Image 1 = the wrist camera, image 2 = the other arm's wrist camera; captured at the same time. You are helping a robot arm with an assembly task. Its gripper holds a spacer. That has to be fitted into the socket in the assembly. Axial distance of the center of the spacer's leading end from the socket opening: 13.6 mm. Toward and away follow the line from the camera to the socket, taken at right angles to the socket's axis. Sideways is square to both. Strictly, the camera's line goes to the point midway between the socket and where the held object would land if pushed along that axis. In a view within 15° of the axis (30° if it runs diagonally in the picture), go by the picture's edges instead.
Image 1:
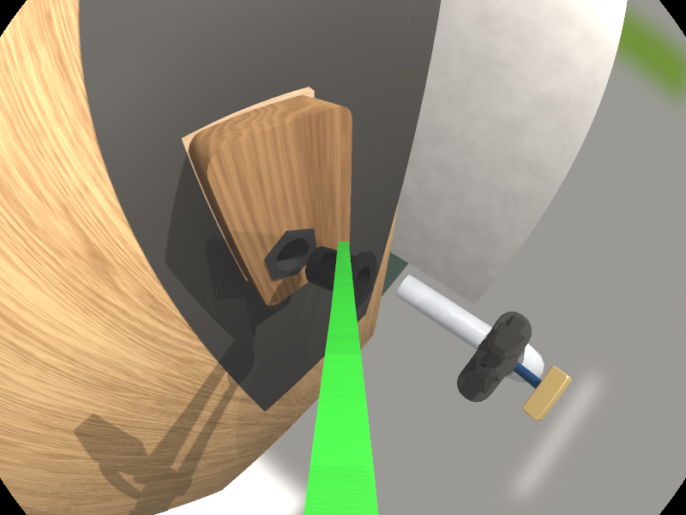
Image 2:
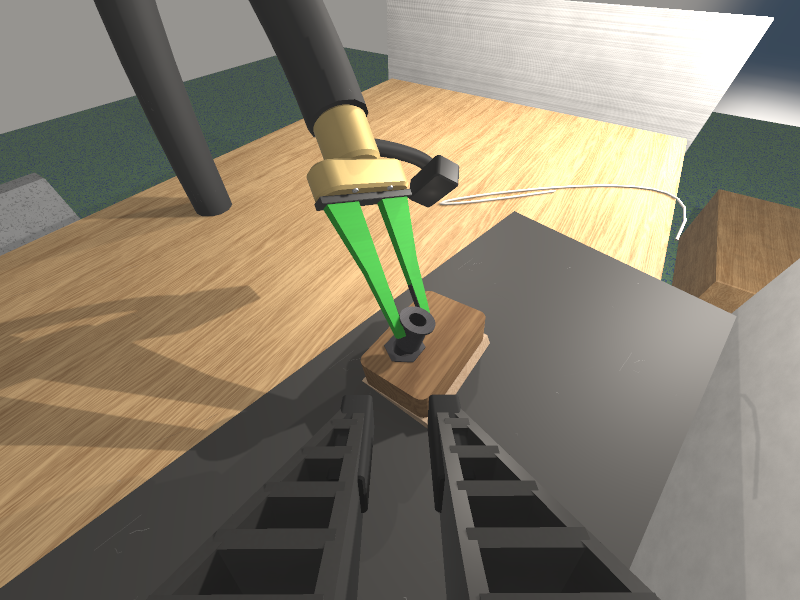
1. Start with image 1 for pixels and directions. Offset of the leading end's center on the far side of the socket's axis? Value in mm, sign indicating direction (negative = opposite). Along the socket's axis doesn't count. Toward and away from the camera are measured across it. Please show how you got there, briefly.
Image 1: leading end at (318, 265), socket at (293, 255)
Image 2: leading end at (408, 342), socket at (404, 346)
Let g be the gap along the axis, d the offset away from image 1's camera, and s the offset downward in image 1
s ≈ -5.9 mm
In image 1 it looks 14.0 mm out along the axis: 0.81 g + 0.59 d + 0.01 s = 14.0
In image 2 it looks 2.8 mm out along the axis: 0.61 g - 0.73 d + 0.31 s = 2.8
Solving: g = 13.7 mm, d = 5.1 mm
So: 5.1

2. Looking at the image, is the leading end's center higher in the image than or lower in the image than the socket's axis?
higher

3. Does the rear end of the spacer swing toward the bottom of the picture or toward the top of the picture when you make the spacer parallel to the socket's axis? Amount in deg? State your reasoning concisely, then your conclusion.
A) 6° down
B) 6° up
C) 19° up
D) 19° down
Leading end at (318, 265)
20 mm back along its center line: (348, 275)
If it were straight, that would be at (342, 288)
The difference has a component of 12.9 px toward the top of the picture
At about 1.94 px/mm, that's 12.9 / 1.94 = 6.6 mm
Its rear end leans asin(6.6 / 20) = 19° that way, so its leading end points toward the bottom of the picture
So: D
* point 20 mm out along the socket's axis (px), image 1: (315, 277)
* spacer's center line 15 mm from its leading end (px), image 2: (413, 330)
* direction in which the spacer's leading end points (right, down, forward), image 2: [-0.26, 0.72, 0.65]
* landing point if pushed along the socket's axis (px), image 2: (409, 351)
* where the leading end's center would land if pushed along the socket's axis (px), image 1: (304, 251)
